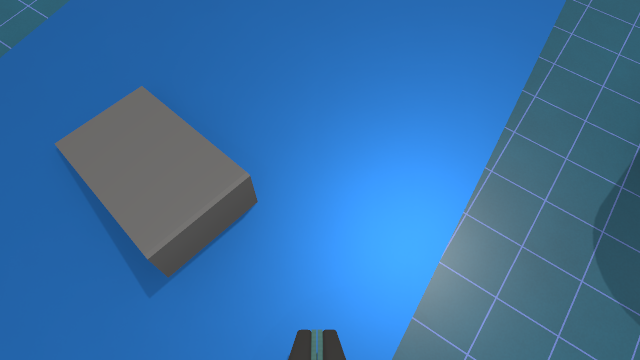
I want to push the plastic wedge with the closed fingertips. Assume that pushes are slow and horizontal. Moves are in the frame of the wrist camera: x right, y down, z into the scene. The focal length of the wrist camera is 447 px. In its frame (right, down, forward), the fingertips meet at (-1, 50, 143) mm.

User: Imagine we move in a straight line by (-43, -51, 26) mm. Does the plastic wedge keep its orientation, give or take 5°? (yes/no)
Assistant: no
